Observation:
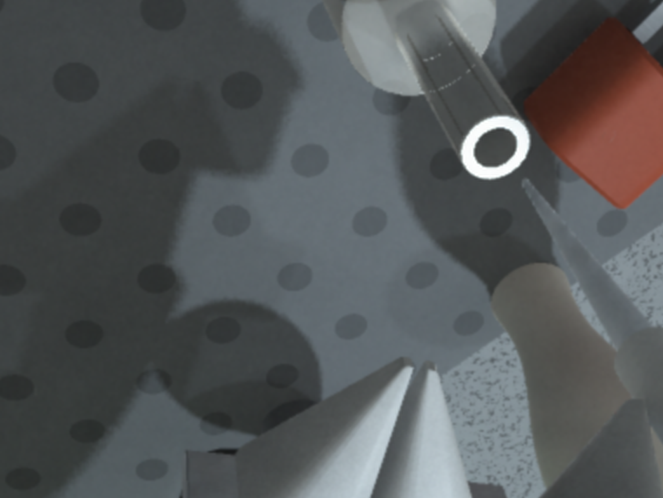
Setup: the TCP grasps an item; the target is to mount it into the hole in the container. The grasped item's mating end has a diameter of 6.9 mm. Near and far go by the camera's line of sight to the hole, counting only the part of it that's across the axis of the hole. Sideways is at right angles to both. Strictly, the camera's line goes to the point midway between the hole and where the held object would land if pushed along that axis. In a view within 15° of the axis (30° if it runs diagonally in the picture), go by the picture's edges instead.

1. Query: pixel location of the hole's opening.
(495, 148)
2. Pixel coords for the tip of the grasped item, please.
(524, 181)
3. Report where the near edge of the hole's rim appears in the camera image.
(485, 131)
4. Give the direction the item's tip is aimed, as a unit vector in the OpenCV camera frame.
[-0.26, -0.59, 0.77]
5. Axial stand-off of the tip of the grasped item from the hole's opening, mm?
17.8 mm
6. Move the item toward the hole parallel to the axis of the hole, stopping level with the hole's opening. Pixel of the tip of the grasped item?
(495, 133)
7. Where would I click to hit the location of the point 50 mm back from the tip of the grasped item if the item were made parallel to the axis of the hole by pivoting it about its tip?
(631, 357)
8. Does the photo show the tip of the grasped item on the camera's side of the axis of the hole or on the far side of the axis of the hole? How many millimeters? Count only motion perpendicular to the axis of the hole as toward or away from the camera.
camera's side, 3.0 mm
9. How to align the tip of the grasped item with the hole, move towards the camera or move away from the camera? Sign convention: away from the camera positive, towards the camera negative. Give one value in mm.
3.0
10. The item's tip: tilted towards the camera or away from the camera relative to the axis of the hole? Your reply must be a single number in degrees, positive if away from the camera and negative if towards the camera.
4
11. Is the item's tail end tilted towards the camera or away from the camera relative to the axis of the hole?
towards
